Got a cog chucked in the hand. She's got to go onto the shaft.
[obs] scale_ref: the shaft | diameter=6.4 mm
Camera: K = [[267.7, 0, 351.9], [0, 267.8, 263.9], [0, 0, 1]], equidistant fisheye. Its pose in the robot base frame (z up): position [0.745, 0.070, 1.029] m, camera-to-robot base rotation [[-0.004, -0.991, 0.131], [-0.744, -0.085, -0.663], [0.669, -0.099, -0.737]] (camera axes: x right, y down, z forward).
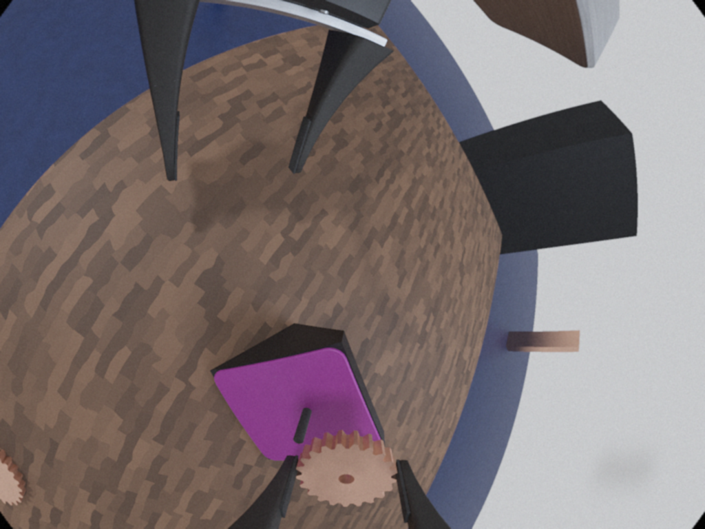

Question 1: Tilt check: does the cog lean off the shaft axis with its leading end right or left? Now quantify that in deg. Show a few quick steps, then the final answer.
Leading end at (346, 464)
10 mm back along its center line: (346, 477)
If it were straight, that would be at (345, 478)
The difference has a component of 0.2 px right
At about 1.94 px/mm, that's 0.2 / 1.94 = 0.1 mm
Its rear end leans asin(0.1 / 10) = 1° that way, so its leading end points left
Final answer: 1 degree left

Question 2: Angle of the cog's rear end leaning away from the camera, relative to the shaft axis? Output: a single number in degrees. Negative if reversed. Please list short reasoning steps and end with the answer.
Leading end at (346, 464)
10 mm back along its center line: (346, 477)
If it were straight, that would be at (345, 478)
The difference has a component of 1.7 px towards the camera
At about 0.99 px/mm, that's 1.7 / 0.99 = 1.7 mm
Its rear end leans asin(1.7 / 10) = 10° that way, so its leading end points away from the camera
Final answer: -10

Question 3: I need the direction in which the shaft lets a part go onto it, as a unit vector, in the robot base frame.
[0.31, -0.67, -0.67]

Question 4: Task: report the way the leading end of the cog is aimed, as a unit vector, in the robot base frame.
[0.15, -0.67, -0.73]

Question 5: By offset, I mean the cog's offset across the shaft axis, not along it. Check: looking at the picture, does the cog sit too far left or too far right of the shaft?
Too far right

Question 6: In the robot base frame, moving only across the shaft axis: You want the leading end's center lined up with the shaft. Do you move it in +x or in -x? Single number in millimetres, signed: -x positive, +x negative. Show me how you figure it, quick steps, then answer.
Move right ≈ -29.6 mm, along [-0.19, -0.73, 0.65]
Move away from the camera ≈ 3.7 mm, along [-0.93, -0.08, -0.36]
x: -29.6 × -0.19 + 3.7 × -0.93 = 2.2 mm
Final answer: -2.2
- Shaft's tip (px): (297, 441)
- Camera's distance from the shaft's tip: 17.1 cm
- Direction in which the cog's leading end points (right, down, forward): [0.01, -0.02, 1.00]
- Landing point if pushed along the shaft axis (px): (348, 447)
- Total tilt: 10 degrees
